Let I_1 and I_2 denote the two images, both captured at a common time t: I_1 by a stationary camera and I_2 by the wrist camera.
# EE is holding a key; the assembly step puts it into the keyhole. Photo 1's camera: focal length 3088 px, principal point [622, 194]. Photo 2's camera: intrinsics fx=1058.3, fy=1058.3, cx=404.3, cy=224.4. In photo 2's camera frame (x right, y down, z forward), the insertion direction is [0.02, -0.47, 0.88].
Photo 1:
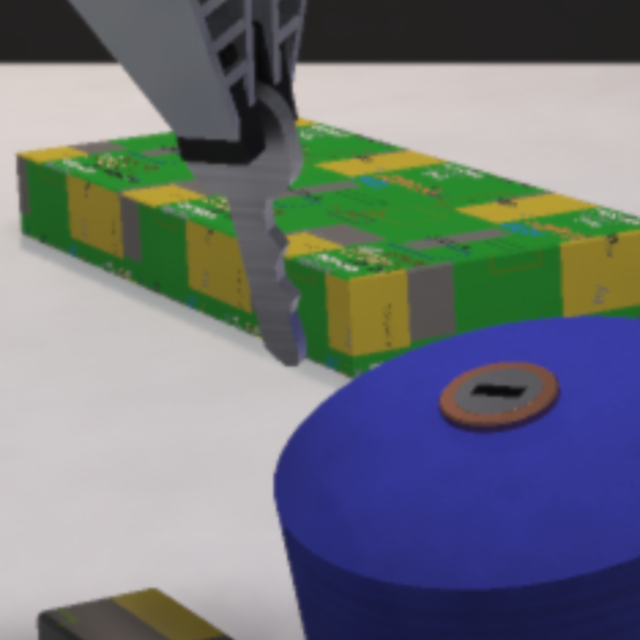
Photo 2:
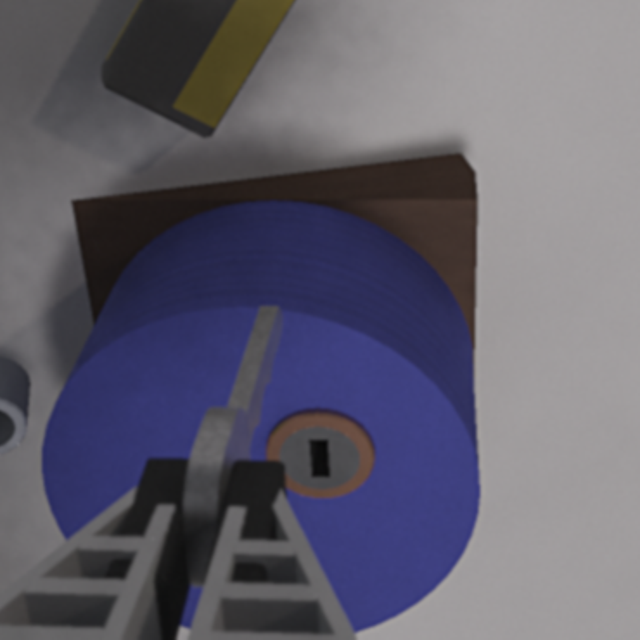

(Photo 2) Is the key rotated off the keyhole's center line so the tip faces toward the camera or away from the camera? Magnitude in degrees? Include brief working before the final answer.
If it were straight, the key would be seen about 34° from end-on
It's seen about 34° from end-on
Its back end leans 34 - 34 = 0°
Answer: 0 degrees

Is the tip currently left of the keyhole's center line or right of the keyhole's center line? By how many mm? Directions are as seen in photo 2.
Left, 11.5 mm

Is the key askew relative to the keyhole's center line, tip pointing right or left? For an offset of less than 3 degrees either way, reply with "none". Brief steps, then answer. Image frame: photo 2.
Tip at [273, 318]
30 mm back along its center line: [235, 442]
If it were straight, that would be at [242, 446]
The difference has a component of 7.4 px left
At about 7.83 px/mm, that's 7.4 / 7.83 = 0.9 mm
Its back end leans asin(0.9 / 30) = 2° that way, so its tip points right
Answer: none

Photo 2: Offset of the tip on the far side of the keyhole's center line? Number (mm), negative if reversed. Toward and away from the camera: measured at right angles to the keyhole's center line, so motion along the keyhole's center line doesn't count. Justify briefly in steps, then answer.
Photo 2: tip at [273, 318], keyhole at [319, 458]
Photo 1: tip at [294, 361], keyhole at [498, 391]
Let g be the gap along the axis, d the offset away from photo 2's camera, and s the offset to the right in photo 2
s ≈ -11.5 mm
In photo 2 it looks -19.9 mm out along the axis: 0.66 g + 0.75 d + 0.04 s = -19.9
In photo 1 it looks 10.4 mm out along the axis: 0.87 g - 0.32 d + 0.37 s = 10.4
Solving: g = 5.5 mm, d = -30.8 mm
Answer: -30.8
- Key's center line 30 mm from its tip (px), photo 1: [253, 195]
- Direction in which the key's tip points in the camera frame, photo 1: [0.17, 0.88, 0.45]
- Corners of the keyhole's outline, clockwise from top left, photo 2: [308, 438], [328, 438], [330, 477], [311, 477]
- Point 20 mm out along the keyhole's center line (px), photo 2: [307, 544]
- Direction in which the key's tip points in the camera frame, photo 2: [0.05, -0.46, 0.89]
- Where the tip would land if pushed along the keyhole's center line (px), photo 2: [278, 298]
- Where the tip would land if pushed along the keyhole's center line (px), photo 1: [301, 391]

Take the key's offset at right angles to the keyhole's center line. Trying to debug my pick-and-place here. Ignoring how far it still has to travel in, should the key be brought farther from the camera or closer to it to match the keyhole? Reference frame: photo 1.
Closer

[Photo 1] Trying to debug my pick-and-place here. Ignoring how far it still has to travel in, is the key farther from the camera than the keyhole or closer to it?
Farther
